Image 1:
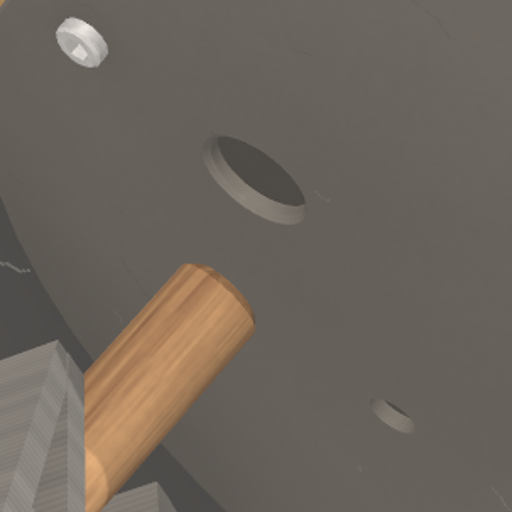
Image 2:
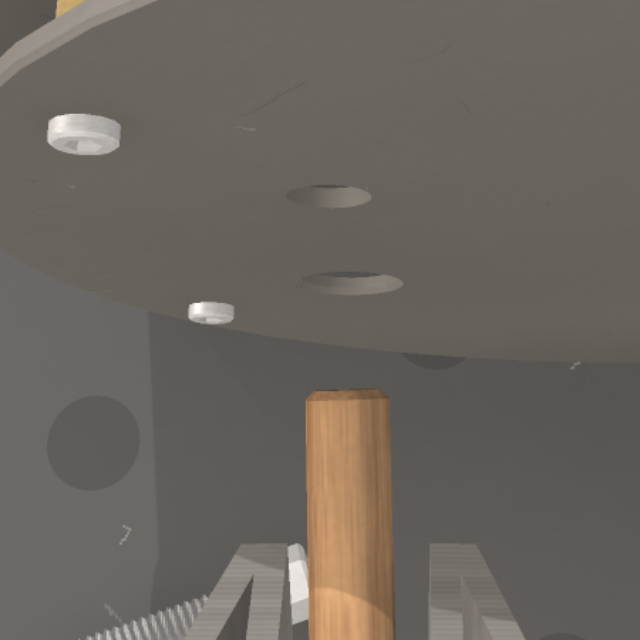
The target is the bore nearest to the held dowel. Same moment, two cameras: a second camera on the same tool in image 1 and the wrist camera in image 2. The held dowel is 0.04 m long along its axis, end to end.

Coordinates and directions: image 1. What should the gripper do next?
Tilt the held dowel's rear end 5 degrees right and 8 degrees toward the camera, pivoting on its tip. Move the held dowel 3.4 mm left and 3.3 mm away from the camera. Then guide it straight in.
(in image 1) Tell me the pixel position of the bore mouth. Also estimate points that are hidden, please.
(253, 180)
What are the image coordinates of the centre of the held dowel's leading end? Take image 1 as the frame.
(224, 291)
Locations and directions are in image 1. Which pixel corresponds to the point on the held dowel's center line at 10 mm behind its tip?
(141, 385)
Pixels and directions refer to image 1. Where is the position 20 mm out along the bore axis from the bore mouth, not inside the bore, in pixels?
(117, 363)
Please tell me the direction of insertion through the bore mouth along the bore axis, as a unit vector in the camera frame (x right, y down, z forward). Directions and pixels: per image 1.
[0.58, -0.63, 0.52]
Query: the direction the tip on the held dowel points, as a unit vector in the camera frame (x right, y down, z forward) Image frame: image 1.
[0.67, -0.63, 0.38]
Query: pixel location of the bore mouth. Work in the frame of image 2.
(349, 283)
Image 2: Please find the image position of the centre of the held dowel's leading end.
(347, 389)
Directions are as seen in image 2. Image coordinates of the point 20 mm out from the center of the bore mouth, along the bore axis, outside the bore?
(346, 495)
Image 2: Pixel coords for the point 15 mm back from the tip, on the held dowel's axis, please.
(350, 559)
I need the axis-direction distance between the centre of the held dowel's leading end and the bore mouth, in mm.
11.0
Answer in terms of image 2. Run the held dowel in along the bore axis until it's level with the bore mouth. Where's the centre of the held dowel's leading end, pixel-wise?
(348, 272)
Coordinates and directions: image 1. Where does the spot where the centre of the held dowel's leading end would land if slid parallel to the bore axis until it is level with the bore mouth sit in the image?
(296, 191)
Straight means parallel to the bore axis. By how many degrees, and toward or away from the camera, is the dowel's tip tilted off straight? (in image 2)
9 degrees, toward the camera.
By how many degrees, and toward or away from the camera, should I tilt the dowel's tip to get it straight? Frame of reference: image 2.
9 degrees, away from the camera.
